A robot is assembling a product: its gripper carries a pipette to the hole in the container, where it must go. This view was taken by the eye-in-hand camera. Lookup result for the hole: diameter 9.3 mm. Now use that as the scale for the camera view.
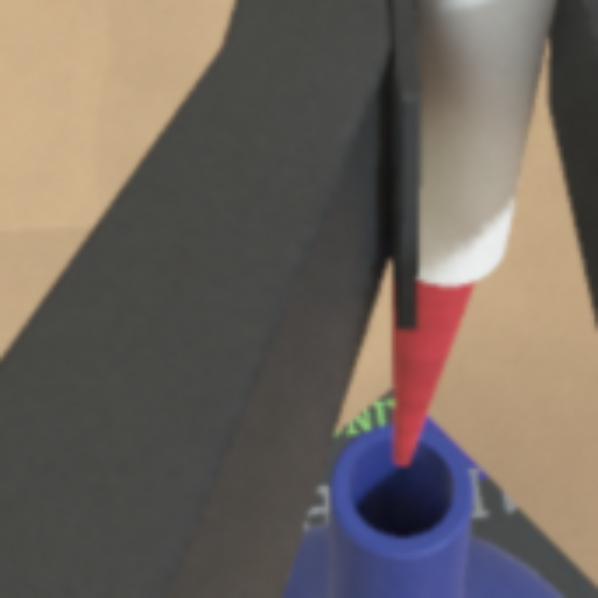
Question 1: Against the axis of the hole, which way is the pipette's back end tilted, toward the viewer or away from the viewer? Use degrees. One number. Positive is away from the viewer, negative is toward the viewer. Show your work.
If it were straight, the pipette would be seen about 28° from end-on
It's seen about 35° from end-on
Its back end leans 35 - 28 = 7° away from the viewer, so its bottom points toward the viewer
=> 7
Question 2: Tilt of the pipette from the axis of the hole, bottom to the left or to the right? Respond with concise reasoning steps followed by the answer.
Bottom at (401, 457)
50 mm back along its center line: (476, 32)
If it were straight, that would be at (422, 97)
The difference has a component of 50.8 px to the right
At about 14.52 px/mm, that's 50.8 / 14.52 = 3.5 mm
Its back end leans asin(3.5 / 50) = 4° that way, so its bottom points to the left
=> left
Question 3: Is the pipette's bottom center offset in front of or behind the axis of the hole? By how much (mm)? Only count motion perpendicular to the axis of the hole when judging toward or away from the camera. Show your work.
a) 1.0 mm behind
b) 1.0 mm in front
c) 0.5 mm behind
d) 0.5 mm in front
Bottom at (401, 457), hole at (401, 486)
Gap along the axis ≈ 7.0 mm
Pushed straight in, it lands at (399, 497)
Its miss has a component of 10.7 px toward the viewer
Scale that way ≈ 10.85 px/mm
Offset = 10.7 / 10.85 = 1.0 mm
=> b
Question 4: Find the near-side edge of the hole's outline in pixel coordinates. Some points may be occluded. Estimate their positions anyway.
(398, 537)
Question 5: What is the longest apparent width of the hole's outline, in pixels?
107
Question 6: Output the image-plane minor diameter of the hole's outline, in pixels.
100
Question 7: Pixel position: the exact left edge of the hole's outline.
(348, 482)
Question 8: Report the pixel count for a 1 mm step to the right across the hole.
11.5
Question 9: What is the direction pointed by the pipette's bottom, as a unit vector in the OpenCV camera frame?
[-0.08, 0.80, 0.60]
